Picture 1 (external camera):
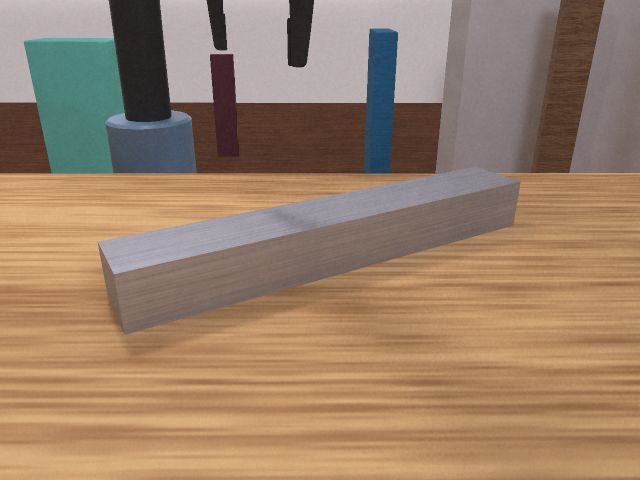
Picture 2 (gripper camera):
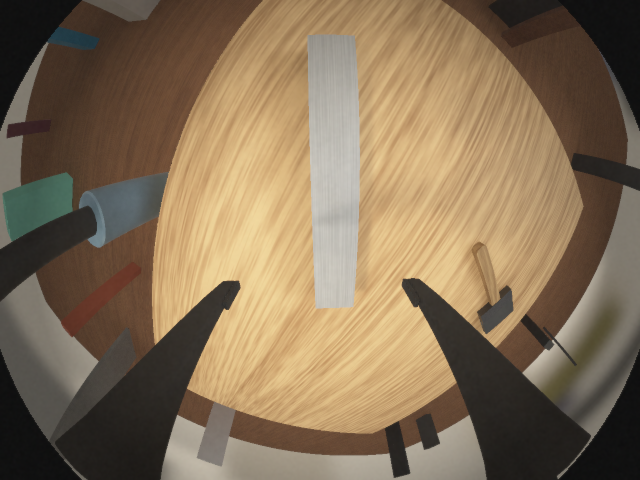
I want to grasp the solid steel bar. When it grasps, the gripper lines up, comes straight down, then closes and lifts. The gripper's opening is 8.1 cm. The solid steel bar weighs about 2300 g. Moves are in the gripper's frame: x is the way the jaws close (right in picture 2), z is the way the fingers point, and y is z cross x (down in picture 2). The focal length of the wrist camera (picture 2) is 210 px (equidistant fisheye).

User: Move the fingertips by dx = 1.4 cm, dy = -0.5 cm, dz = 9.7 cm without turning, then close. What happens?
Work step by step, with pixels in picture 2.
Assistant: Open fingertips: (290, 219) and (379, 219)
Their height above the table: 1.5 cm
Way in: clear.
The fingers overlap it by 1.6 cm from their tips.
Width at the pads: 3.8 cm
Once gripped, the pads press on it head-on.
Weight: about 2300 g
Center of mass: (334, 175), 3.9 cm horizontally from the middle of where it's gripped
That's more twist than the pads can resist.
Answer: It swings in the fingers, since they grip too far from its center of mass.
